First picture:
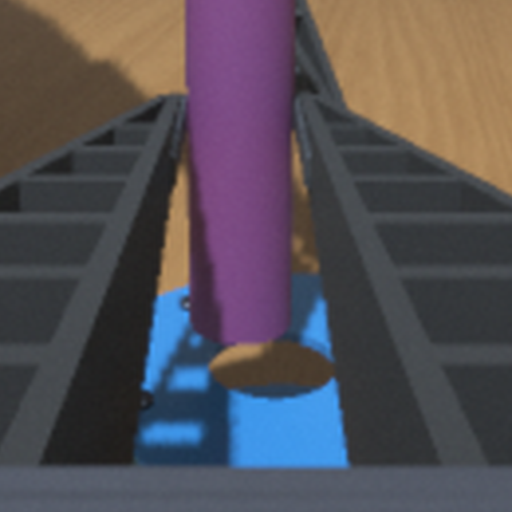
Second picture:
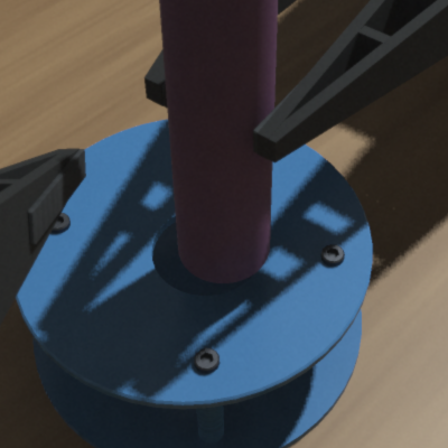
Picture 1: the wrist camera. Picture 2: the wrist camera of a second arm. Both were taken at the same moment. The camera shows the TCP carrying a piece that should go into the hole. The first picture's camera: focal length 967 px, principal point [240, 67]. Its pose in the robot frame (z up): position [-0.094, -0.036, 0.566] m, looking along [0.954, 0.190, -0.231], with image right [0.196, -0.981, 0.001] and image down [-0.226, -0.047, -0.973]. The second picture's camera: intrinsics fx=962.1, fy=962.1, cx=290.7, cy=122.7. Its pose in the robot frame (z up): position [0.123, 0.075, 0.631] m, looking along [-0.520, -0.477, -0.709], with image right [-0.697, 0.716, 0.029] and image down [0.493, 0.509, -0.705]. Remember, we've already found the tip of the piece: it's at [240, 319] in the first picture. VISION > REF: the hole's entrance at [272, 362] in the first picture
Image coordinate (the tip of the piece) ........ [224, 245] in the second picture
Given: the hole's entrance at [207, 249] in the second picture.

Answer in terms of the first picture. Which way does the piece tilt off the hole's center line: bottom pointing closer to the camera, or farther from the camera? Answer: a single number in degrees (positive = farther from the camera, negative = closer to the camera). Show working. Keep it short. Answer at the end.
If it were straight, the piece would be seen about 62° from end-on
It's seen about 62° from end-on
Its rear end leans 62 - 62 = 0°
Final answer: 0
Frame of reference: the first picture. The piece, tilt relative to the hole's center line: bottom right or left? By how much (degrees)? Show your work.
Bottom at [240, 319]
50 mm back along its center line: [240, 24]
If it were straight, that would be at [240, 24]
The difference has a component of 0.8 px left
At about 6.46 px/mm, that's 0.8 / 6.46 = 0.1 mm
Its rear end leans asin(0.1 / 50) = 0° that way
Final answer: 0 degrees
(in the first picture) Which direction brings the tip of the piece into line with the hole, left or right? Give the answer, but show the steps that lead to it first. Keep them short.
Bottom at [240, 319], hole at [272, 362]
Gap along the axis ≈ 7.0 mm
Pushed straight in, it lands at [240, 357]
Its miss has a component of 32.6 px left
Scale that way ≈ 5.97 px/mm
Offset = 32.6 / 5.97 = 5.5 mm
Final answer: Right
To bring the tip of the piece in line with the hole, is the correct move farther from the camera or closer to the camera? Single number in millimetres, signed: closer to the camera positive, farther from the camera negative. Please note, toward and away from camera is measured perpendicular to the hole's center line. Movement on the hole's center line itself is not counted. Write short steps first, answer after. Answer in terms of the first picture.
The first picture: bottom at [240, 319], hole at [272, 362]
The second picture: bottom at [224, 245], hole at [207, 249]
Let g be the gap along the axis, d the offset away from the first picture's camera, and s the offset to the right in the first picture
s ≈ -5.5 mm
In the first picture it looks 6.9 mm out along the axis: 0.86 g + 0.5 d + 0.01 s = 6.9
In the second picture it looks 0.5 mm out along the axis: 0.61 g - 0.61 d + 0.51 s = 0.5
Solving: g = 7.1 mm, d = 1.7 mm
Final answer: 1.7
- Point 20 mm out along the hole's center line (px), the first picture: [274, 251]
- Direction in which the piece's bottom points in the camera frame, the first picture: [0.00, 0.97, 0.24]
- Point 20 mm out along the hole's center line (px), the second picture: [203, 181]
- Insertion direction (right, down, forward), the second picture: [-0.03, 0.71, 0.71]
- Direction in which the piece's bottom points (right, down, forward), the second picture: [-0.04, 0.71, 0.71]
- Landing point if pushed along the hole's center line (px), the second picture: [224, 268]
